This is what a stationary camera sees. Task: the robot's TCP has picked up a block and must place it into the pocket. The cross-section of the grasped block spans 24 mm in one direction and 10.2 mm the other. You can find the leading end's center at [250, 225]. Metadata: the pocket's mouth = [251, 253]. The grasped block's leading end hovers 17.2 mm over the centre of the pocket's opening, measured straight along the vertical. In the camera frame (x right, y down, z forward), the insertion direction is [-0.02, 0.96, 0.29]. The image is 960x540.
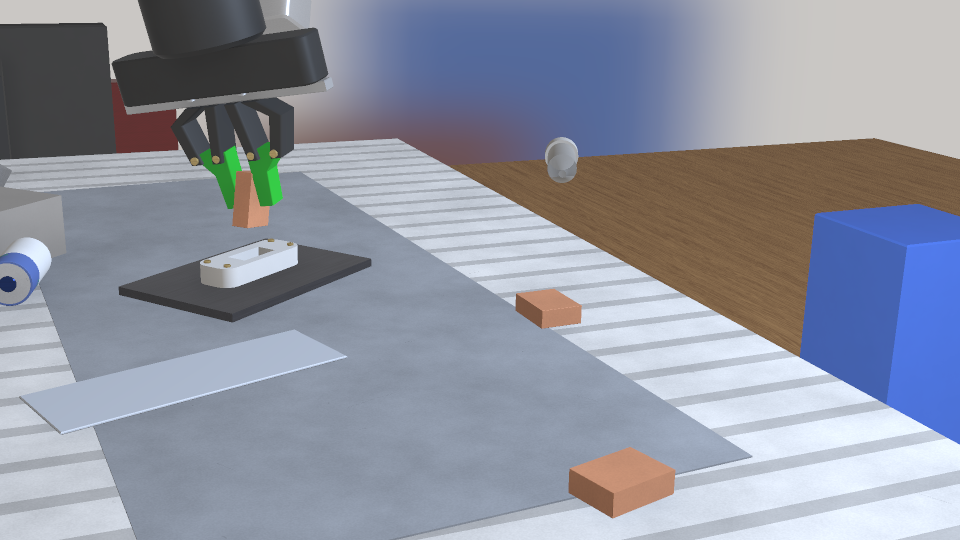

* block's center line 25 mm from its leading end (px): [253, 183]
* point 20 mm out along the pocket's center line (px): [250, 221]
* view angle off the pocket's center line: 74°
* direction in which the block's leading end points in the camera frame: [-0.11, 0.98, 0.14]
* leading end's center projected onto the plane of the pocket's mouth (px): [251, 253]

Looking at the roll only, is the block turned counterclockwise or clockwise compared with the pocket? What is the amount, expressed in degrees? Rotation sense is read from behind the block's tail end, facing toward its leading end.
counterclockwise, 11°

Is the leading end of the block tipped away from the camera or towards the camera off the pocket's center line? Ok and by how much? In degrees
towards, 7°

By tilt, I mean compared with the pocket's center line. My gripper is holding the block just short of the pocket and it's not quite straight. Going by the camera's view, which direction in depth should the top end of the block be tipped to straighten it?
Toward the camera
